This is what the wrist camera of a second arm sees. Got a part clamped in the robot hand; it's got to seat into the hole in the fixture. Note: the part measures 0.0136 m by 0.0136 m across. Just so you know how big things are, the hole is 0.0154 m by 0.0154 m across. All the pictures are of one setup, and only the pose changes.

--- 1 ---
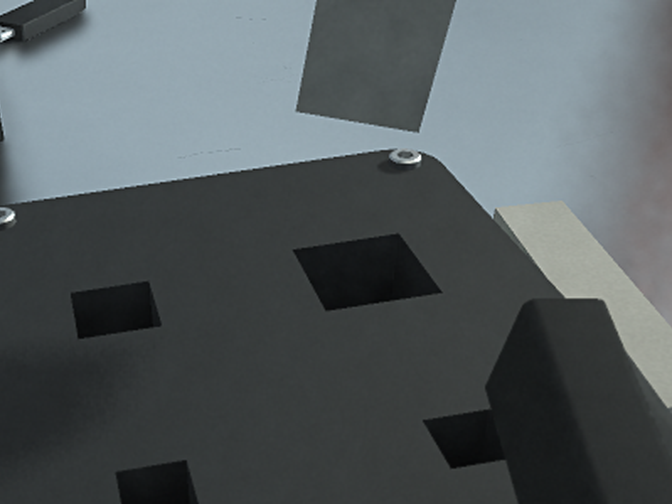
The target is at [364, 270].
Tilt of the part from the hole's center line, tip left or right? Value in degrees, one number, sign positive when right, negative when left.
-9
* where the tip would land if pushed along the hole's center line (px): [347, 273]
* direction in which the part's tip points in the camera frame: [-0.08, 0.75, 0.65]

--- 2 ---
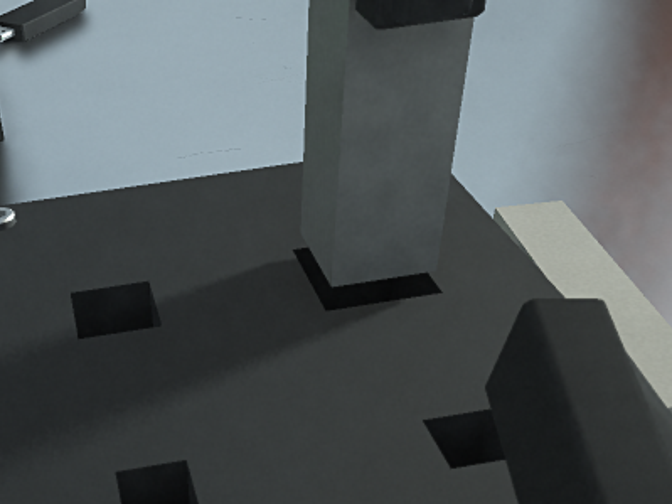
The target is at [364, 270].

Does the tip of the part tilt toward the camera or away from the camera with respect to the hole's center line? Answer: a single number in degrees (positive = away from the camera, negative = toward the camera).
0

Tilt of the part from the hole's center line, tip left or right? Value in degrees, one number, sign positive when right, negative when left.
0
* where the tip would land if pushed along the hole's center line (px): [364, 270]
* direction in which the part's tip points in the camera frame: [0.08, 0.76, 0.65]

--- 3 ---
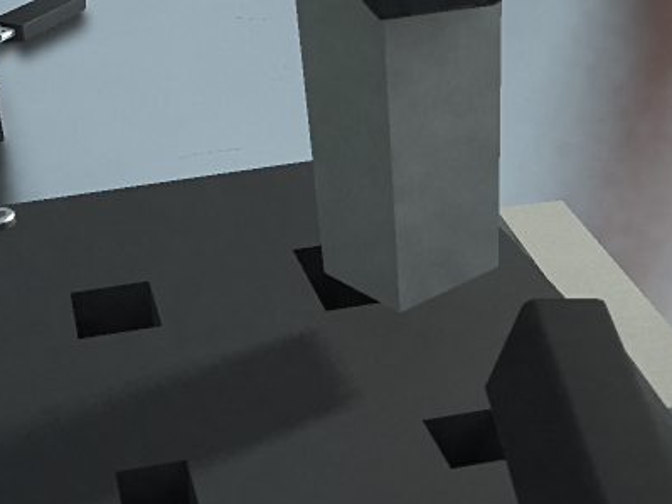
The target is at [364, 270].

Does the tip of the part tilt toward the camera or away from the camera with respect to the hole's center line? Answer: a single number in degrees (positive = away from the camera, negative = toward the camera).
-4

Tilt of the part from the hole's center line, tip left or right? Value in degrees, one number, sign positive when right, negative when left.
8
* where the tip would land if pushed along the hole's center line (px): [400, 334]
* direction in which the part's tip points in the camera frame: [0.20, 0.81, 0.55]

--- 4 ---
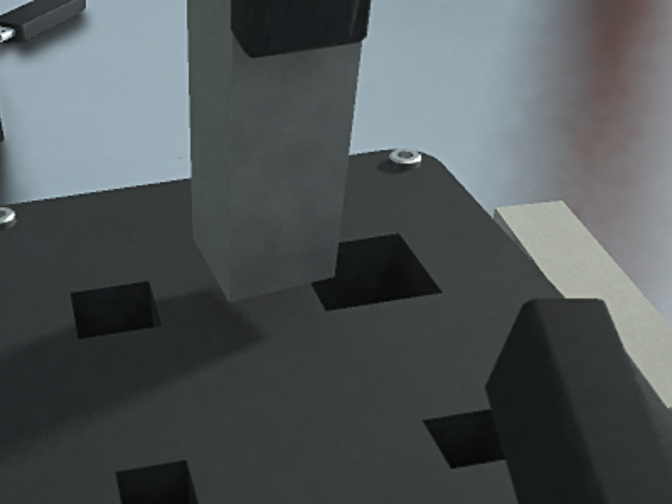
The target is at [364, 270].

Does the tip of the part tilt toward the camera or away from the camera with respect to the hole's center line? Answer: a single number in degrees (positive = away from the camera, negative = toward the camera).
6

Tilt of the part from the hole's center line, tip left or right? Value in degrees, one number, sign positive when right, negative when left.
-2
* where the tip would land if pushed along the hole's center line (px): [261, 297]
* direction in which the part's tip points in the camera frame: [0.05, 0.68, 0.73]

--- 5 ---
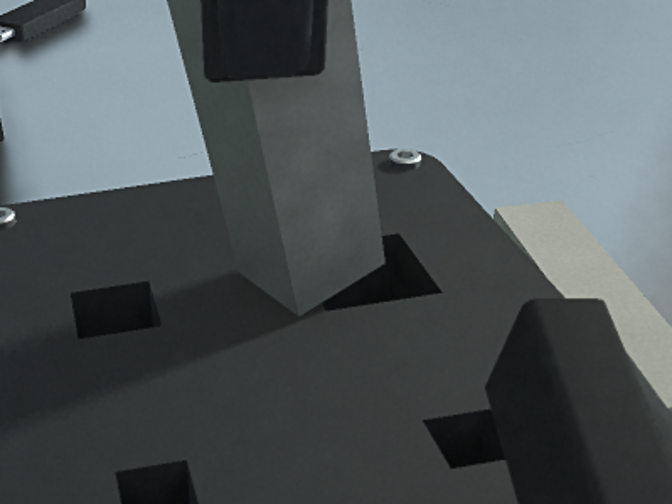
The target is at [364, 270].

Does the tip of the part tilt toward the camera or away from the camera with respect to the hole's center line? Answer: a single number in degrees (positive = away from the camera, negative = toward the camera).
5

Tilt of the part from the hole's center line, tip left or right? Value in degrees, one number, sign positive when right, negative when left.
11
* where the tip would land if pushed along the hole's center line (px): [309, 279]
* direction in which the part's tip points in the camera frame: [0.27, 0.69, 0.67]

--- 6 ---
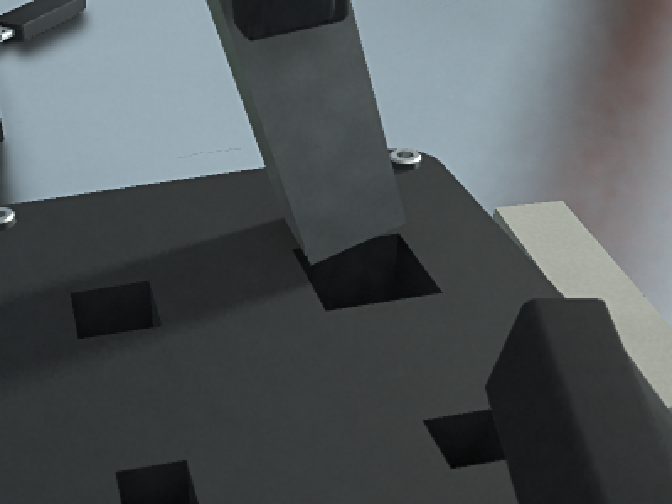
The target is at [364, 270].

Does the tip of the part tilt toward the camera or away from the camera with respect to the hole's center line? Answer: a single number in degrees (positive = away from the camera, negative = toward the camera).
7

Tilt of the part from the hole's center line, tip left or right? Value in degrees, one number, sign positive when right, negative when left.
17
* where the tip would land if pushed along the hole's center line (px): [341, 233]
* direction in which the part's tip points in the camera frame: [0.38, 0.67, 0.64]

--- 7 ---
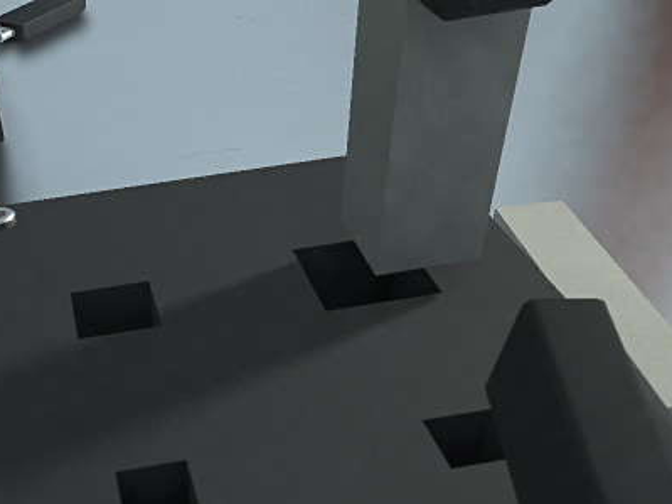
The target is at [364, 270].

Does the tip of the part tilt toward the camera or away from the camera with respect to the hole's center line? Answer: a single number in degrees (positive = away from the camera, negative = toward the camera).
2

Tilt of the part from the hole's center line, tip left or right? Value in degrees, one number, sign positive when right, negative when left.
-1
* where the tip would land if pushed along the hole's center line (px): [404, 263]
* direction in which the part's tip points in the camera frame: [0.07, 0.73, 0.68]

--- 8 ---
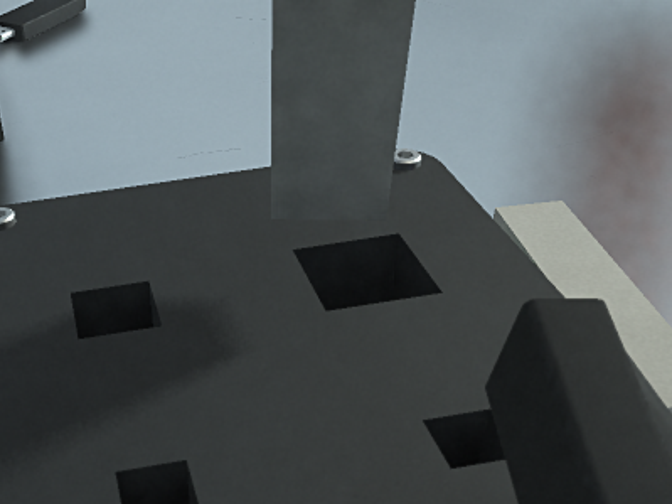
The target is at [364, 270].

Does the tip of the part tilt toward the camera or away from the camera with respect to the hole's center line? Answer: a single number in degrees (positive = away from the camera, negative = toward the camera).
12

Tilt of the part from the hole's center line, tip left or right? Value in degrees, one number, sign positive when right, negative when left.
-1
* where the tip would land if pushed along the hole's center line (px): [324, 270]
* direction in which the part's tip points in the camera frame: [0.10, 0.60, 0.80]
